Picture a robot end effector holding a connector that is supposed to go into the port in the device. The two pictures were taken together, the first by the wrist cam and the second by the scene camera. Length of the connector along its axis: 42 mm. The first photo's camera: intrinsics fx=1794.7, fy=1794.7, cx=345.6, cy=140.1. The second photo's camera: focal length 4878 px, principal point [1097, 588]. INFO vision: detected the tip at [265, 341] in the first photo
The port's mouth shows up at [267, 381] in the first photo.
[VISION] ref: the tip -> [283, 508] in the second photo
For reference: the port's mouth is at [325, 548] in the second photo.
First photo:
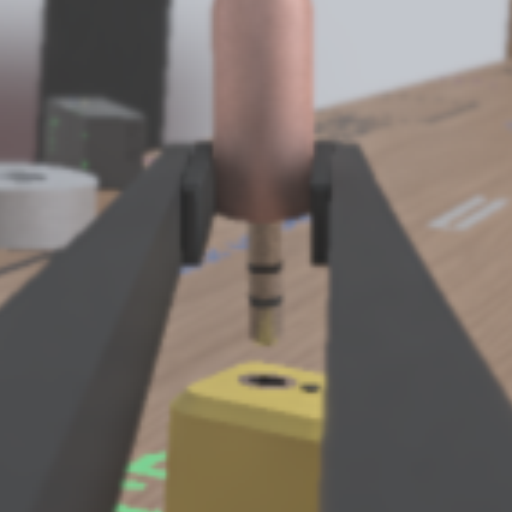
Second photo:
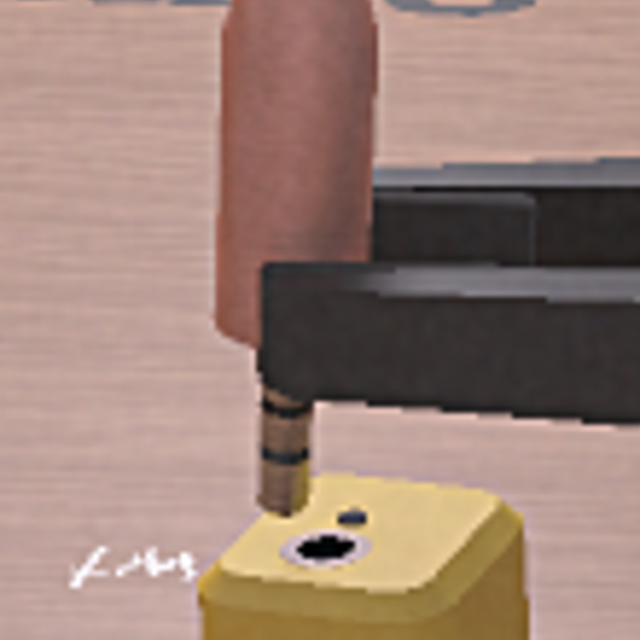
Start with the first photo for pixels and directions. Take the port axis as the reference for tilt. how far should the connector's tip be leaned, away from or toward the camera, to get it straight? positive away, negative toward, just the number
-5°
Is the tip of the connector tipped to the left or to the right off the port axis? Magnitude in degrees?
4° right
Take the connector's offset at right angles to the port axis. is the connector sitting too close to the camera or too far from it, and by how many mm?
too far from the camera, 2.7 mm
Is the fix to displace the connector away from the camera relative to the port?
No
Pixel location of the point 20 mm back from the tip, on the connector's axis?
[263, 152]
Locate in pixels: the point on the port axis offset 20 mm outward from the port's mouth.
[280, 187]
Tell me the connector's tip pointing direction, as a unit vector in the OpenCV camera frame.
[0.00, 0.97, 0.22]
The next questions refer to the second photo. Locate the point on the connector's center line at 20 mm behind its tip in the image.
[293, 239]
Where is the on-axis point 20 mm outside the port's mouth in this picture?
[306, 274]
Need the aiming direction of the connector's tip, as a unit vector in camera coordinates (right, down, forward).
[-0.11, 0.88, 0.46]
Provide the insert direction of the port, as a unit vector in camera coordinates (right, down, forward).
[0.00, 0.91, 0.42]
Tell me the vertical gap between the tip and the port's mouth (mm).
3.5
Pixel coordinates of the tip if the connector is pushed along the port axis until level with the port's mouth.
[286, 555]
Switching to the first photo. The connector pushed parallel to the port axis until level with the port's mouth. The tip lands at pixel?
[263, 374]
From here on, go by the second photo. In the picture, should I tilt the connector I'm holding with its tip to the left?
No
